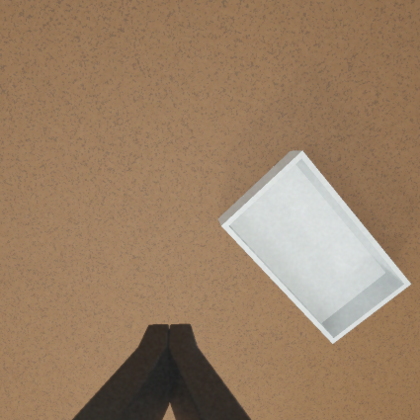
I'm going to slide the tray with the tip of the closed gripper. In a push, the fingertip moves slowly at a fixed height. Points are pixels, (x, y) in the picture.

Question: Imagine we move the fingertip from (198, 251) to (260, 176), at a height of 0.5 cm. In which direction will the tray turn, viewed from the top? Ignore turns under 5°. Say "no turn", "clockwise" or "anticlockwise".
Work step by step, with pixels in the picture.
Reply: In the picture, it goes mostly up.
The center of mass is at (310, 249).
The push's line passes left of the center of mass.
Pushing up, left of the center of mass, turns it clockwise.
Answer: clockwise
